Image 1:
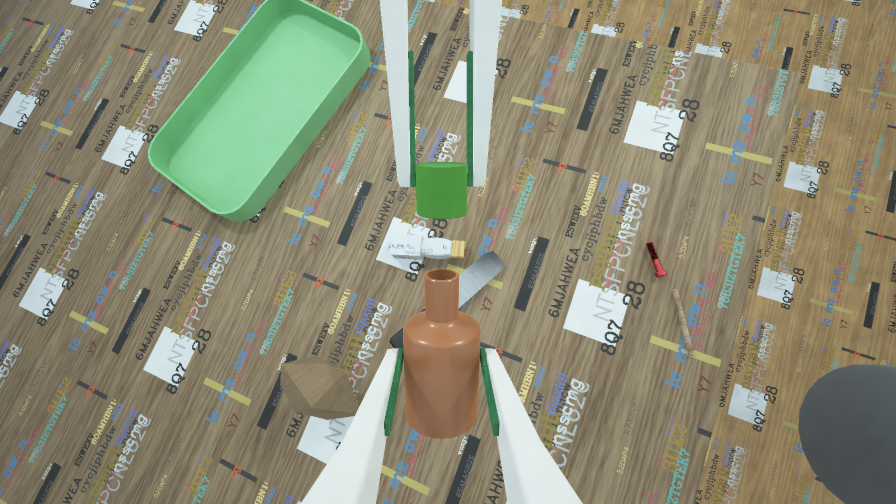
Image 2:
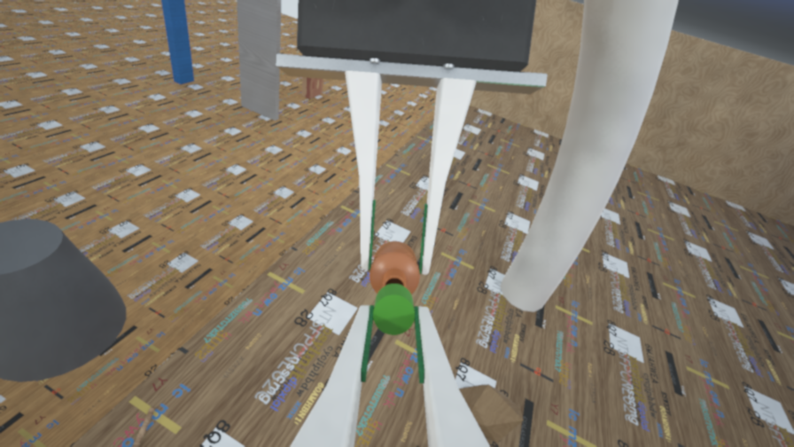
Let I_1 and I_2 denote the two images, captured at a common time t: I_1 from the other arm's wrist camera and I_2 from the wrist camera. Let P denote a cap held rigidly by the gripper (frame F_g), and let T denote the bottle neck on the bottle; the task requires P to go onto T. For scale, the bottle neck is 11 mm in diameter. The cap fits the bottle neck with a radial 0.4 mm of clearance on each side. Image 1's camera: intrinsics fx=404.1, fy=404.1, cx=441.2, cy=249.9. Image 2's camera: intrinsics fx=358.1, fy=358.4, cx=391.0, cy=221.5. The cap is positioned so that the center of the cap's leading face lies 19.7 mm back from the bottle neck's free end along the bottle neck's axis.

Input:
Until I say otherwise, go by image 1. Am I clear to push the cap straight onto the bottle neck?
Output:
Yes. It's lined up and straight, so guide it straight on.
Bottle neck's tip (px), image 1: (441, 274)
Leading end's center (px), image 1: (441, 213)
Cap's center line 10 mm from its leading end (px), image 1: (441, 179)
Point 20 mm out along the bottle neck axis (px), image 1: (441, 212)
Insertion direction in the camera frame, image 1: [0.00, 0.95, 0.31]
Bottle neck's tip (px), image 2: (394, 287)
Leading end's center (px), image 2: (394, 301)
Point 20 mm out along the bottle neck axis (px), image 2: (394, 302)
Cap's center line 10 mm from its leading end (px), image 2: (393, 310)
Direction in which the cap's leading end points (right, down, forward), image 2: [0.01, -0.11, 0.99]
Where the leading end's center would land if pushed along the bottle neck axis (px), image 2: (394, 287)
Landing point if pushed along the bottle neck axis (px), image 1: (441, 274)
